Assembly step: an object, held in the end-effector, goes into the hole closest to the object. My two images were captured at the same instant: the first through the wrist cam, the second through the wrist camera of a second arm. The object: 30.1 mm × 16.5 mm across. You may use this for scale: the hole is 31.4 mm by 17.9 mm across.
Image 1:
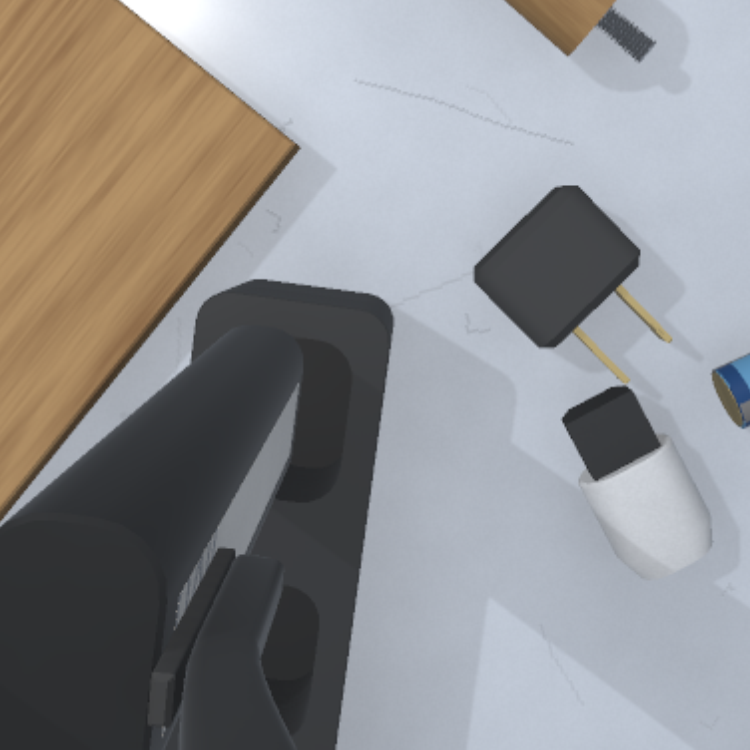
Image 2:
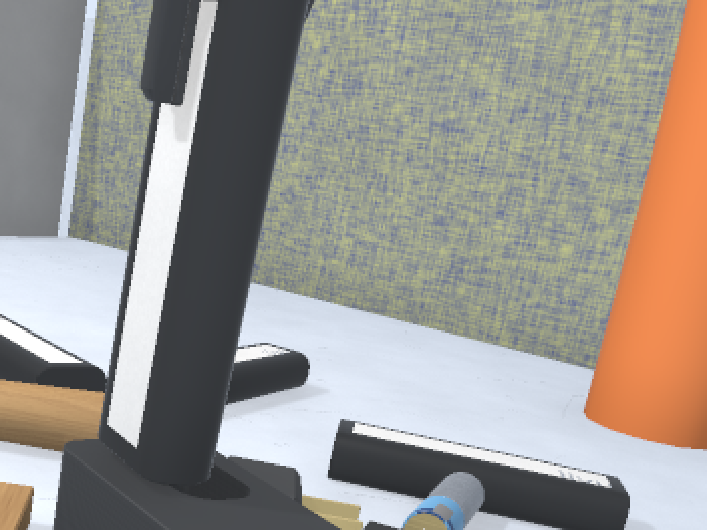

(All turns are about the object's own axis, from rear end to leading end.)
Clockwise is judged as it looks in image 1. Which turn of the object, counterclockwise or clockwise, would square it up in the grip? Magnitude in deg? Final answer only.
counterclockwise, 2°
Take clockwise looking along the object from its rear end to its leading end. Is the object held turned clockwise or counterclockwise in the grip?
clockwise
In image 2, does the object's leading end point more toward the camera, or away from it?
away
